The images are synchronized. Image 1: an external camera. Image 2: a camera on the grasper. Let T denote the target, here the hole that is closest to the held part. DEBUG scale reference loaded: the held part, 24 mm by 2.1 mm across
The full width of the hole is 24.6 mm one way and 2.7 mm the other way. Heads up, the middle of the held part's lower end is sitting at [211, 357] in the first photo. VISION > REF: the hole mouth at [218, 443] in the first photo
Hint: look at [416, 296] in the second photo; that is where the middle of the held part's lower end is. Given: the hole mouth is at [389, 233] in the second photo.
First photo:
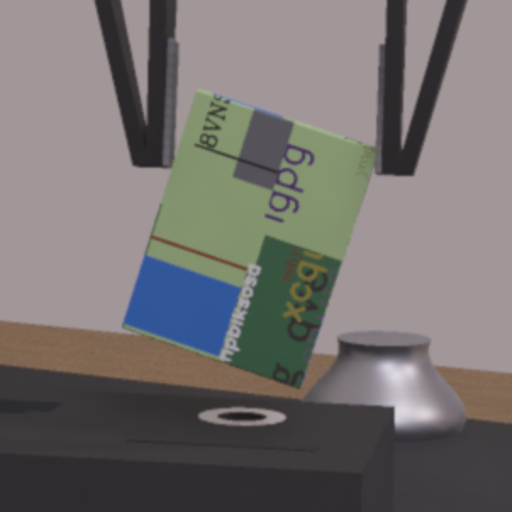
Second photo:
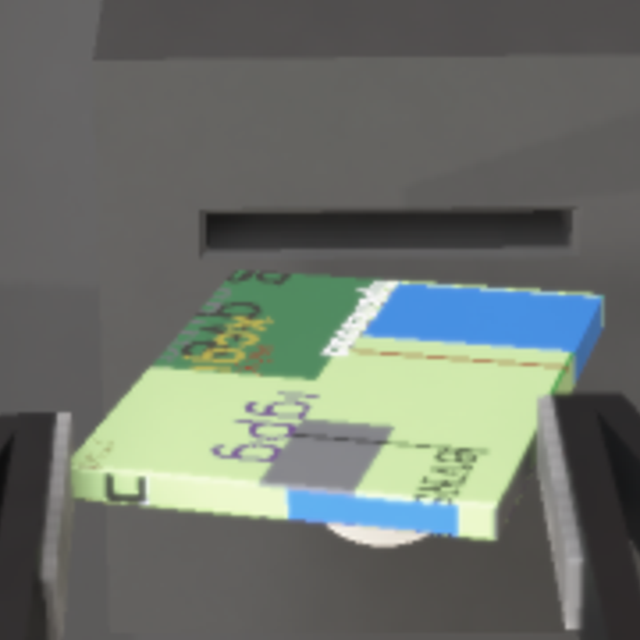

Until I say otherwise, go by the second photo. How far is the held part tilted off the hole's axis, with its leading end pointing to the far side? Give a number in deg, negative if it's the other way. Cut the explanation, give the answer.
+4
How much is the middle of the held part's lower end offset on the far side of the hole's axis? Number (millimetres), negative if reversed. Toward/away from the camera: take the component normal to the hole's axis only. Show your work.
The second photo: leading end at [416, 296], hole at [389, 233]
The first photo: leading end at [211, 357], hole at [218, 443]
Let g be the gap along the axis, d the offset away from the second photo's camera, and s the offset to the right in the second photo
s ≈ 1.1 mm
In the second photo it looks 4.3 mm out along the axis: 0.36 g + 0.93 d - 0.01 s = 4.3
In the first photo it looks 10.8 mm out along the axis: 0.98 g + 0.21 d = 10.8
Solving: g = 10.9 mm, d = 0.4 mm
Answer: +0.4
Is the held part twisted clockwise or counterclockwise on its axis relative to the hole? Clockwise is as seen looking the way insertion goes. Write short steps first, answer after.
Across its leading end, its midline runs from [236, 284] to [604, 309]
Matched to the hole, that would run from [236, 278] to [604, 316]
So it's rolled about 2° counterclockwise
Answer: Counterclockwise
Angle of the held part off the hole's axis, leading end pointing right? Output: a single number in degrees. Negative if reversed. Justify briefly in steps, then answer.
Leading end at [416, 296]
30 mm back along its center line: [286, 487]
If it were straight, that would be at [449, 508]
The difference has a component of 158.7 px left
At about 18.55 px/mm, that's 158.7 / 18.55 = 8.6 mm
Its rear end leans asin(8.6 / 30) = 17° that way, so its leading end points right
Answer: +17
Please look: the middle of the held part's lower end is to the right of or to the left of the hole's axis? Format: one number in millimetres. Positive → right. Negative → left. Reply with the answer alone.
+1.1
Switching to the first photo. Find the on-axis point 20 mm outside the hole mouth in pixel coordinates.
[221, 287]
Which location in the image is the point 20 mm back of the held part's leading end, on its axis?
[259, 209]
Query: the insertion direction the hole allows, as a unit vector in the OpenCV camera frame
[-0.02, 1.00, 0.06]
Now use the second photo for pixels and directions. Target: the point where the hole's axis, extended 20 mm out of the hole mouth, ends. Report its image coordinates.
[406, 351]
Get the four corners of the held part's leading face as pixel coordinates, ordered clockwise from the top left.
[235, 268], [604, 293], [604, 325], [237, 299]
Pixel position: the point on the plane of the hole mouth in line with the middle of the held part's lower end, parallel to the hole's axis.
[406, 234]
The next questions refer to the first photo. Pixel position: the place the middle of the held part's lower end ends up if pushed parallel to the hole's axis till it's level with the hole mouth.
[209, 442]
